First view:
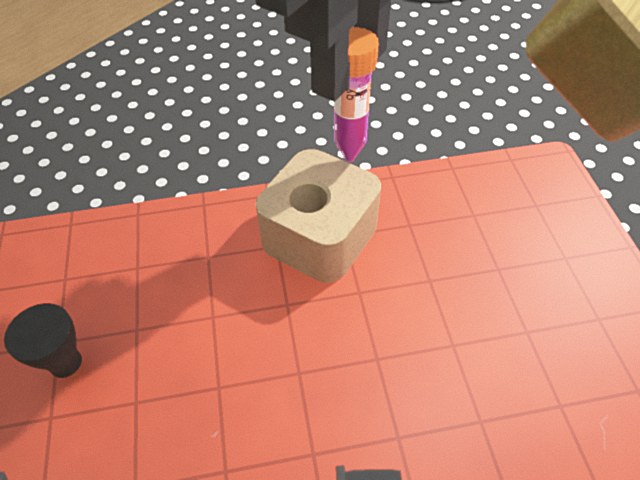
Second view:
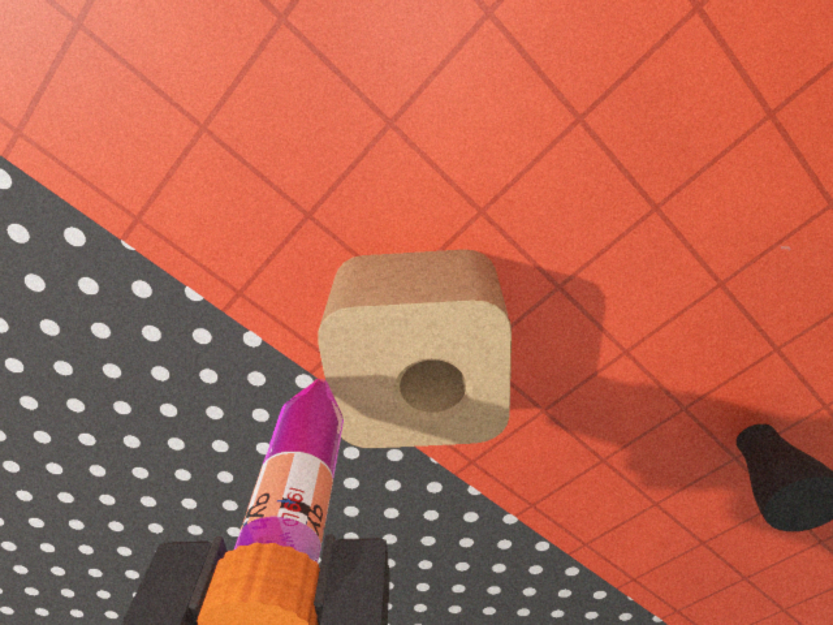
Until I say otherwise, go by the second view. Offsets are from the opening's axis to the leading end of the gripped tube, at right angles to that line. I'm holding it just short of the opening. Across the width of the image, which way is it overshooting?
To the left.
